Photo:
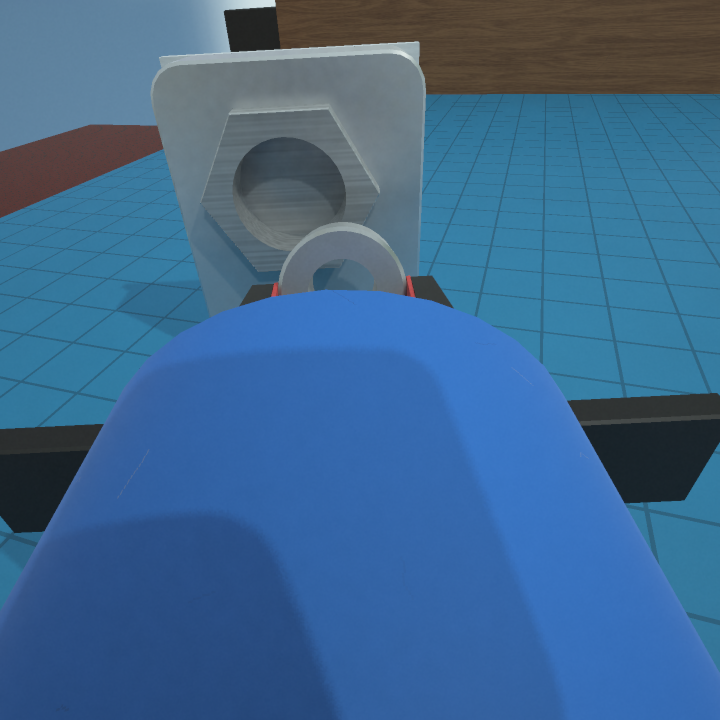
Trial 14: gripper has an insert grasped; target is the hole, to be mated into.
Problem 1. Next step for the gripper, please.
Tilt the insert's tail end 3.1° to the right and 17.0° further from the camera, pivoting on its leading end. Shift the insert 20.4 mm to the left and 14.7 mm nearer to the camera. Then guide it straight in.
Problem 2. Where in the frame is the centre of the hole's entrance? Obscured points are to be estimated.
(289, 198)
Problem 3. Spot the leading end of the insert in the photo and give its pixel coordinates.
(343, 281)
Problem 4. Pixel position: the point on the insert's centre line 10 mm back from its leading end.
(343, 287)
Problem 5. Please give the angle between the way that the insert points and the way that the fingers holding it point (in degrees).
17.4°
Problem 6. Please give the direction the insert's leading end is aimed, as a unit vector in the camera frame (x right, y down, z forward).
[-0.01, -0.35, 0.94]
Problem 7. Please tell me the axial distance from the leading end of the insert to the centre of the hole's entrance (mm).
27.6 mm
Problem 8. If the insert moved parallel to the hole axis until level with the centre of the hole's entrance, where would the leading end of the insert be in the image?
(343, 246)
